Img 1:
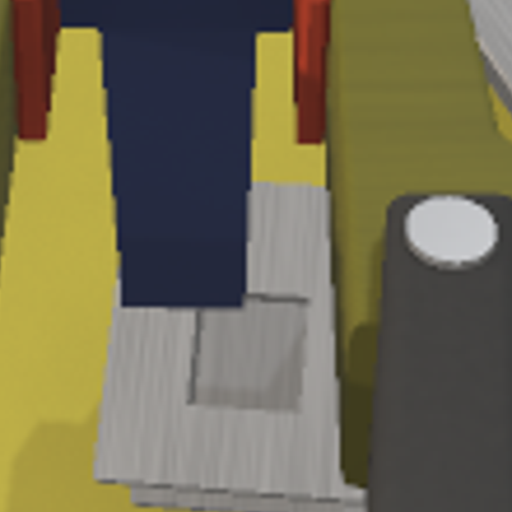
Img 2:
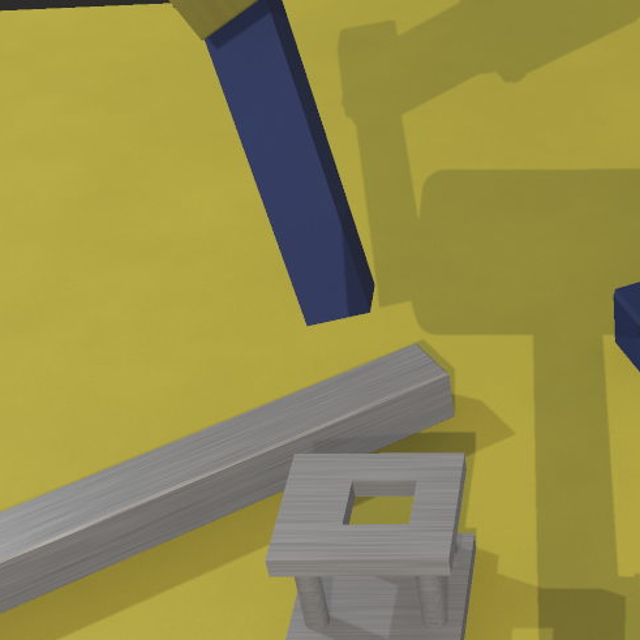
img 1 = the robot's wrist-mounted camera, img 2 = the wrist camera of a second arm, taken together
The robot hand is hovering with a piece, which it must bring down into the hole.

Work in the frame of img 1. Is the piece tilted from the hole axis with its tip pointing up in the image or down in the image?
down

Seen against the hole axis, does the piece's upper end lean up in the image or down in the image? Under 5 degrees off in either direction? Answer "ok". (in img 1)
up

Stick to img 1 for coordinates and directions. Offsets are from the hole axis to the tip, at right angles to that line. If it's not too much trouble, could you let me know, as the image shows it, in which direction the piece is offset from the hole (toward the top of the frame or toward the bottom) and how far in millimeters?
Toward the top of the frame, 1 mm

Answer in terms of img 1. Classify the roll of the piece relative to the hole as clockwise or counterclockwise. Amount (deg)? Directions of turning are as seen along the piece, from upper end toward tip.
counterclockwise, 6 degrees

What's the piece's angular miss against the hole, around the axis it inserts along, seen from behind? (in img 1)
6 degrees counterclockwise

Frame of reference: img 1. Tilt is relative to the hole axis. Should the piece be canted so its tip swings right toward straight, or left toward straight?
Right
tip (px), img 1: [185, 250]
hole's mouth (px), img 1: [248, 350]
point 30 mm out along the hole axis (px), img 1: [207, 295]
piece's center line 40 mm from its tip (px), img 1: [181, 47]
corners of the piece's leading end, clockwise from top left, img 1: [127, 193], [245, 195], [244, 309], [122, 307]
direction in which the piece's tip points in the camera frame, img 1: [-0.02, 0.59, 0.81]
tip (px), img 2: [341, 305]
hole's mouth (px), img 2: [380, 501]
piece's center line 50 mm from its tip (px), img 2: [246, 27]
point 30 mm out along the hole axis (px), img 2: [358, 379]
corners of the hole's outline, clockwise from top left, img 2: [352, 480], [416, 480], [408, 524], [342, 524]
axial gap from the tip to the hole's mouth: 46 mm
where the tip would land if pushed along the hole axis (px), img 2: [375, 500]
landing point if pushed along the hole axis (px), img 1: [251, 343]

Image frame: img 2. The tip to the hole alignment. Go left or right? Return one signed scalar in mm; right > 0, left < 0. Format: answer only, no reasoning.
1

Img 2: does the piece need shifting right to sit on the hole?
yes

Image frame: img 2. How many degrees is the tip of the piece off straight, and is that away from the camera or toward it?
10°, toward the camera

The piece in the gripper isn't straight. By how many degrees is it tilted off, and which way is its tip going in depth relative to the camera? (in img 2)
10°, tip toward the camera
